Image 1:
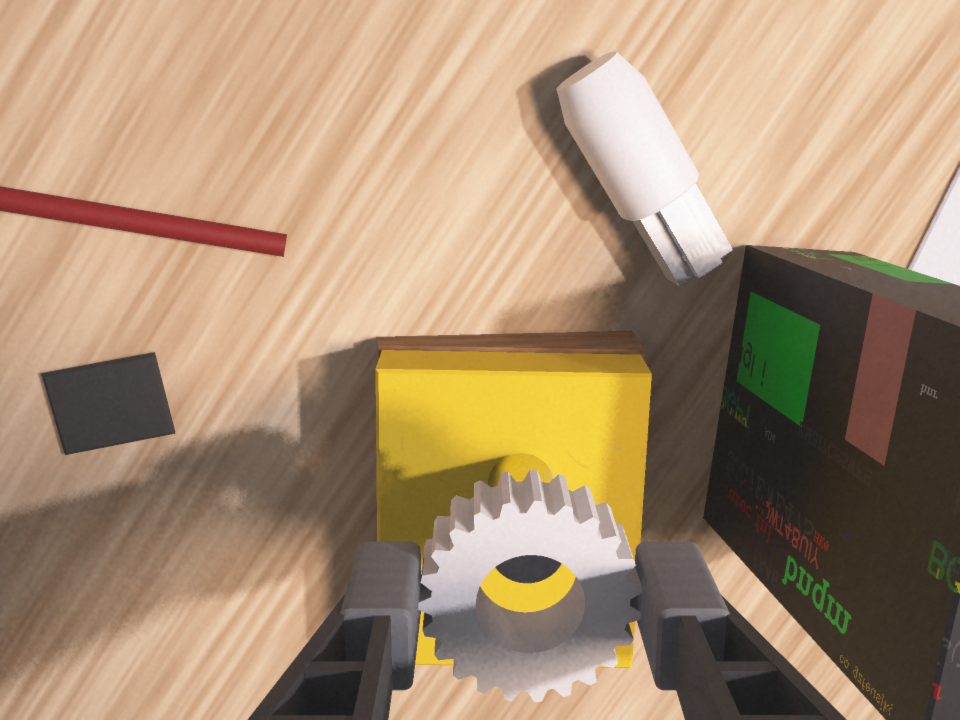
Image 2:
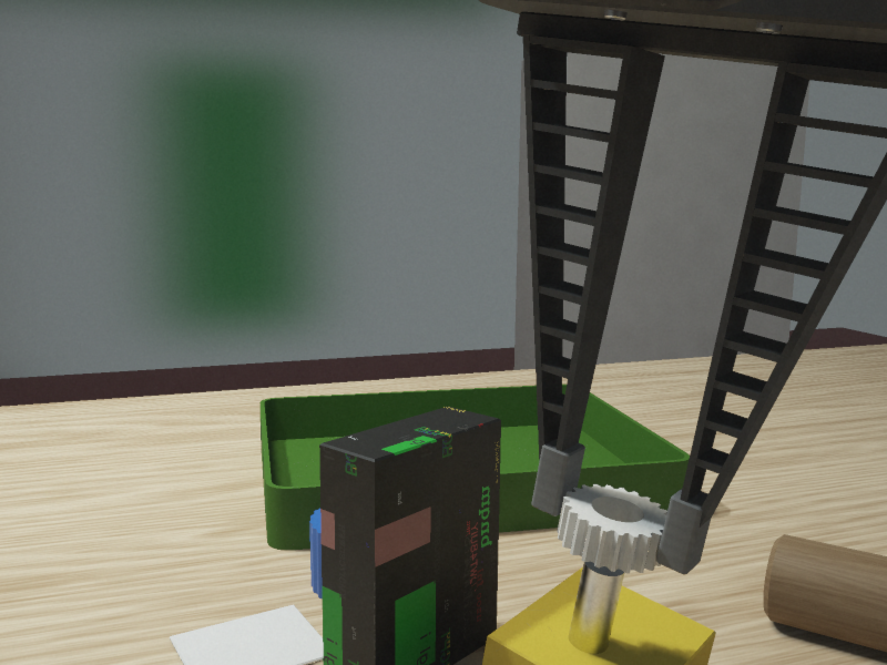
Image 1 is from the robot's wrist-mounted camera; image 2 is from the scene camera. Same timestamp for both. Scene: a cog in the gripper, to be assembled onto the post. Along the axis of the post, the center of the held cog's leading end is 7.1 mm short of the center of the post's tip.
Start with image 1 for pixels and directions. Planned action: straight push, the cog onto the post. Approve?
Yes. It's lined up and straight, so guide it straight on.
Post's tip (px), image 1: (527, 548)
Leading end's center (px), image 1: (526, 566)
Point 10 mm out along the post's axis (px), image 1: (530, 581)
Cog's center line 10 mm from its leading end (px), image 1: (530, 602)
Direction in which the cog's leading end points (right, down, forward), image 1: [-0.01, -0.27, 0.96]
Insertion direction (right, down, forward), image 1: [0.00, -0.27, 0.96]
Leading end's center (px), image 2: (610, 543)
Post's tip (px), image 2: (604, 564)
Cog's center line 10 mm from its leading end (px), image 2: (617, 510)
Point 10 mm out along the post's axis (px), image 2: (611, 532)
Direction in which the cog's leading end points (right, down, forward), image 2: [-0.14, 0.95, 0.27]
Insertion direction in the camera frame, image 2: [-0.14, 0.95, 0.27]
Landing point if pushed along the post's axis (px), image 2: (605, 566)
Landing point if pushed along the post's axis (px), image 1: (524, 544)
